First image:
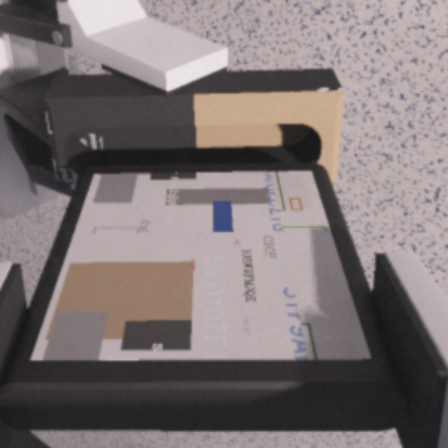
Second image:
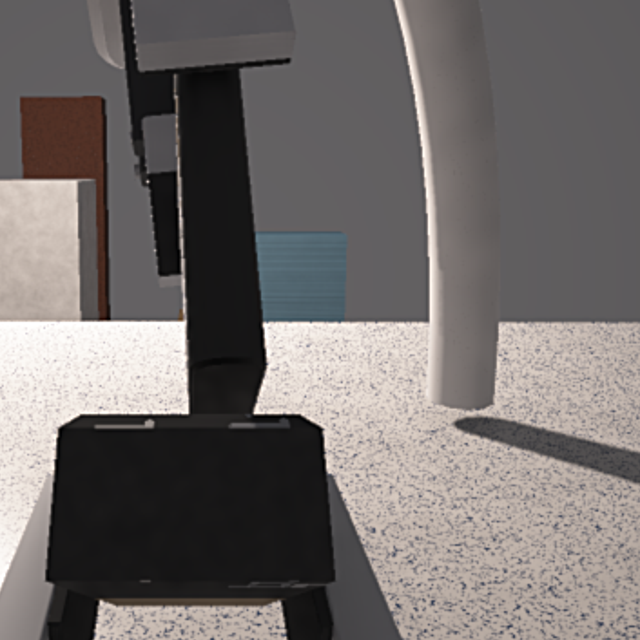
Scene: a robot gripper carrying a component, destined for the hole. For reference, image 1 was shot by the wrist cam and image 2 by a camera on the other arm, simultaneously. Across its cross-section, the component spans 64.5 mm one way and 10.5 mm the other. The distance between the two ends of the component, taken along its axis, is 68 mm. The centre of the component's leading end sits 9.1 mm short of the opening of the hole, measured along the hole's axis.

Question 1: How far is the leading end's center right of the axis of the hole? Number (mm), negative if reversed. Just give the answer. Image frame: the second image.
3
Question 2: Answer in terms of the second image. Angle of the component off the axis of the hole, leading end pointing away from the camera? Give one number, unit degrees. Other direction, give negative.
1
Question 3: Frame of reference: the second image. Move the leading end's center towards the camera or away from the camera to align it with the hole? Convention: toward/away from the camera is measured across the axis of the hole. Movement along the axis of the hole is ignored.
Towards
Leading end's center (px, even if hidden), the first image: (202, 180)
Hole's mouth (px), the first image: (192, 151)
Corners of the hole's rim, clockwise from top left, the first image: (61, 128), (323, 122), (319, 173), (68, 179)
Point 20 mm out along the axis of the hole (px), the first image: (191, 194)
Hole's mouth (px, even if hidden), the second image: (201, 477)
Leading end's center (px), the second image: (220, 424)
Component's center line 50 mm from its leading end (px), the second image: (205, 173)
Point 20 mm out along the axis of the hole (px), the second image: (200, 357)
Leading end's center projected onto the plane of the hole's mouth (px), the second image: (221, 480)
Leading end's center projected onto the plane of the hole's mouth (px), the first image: (202, 162)
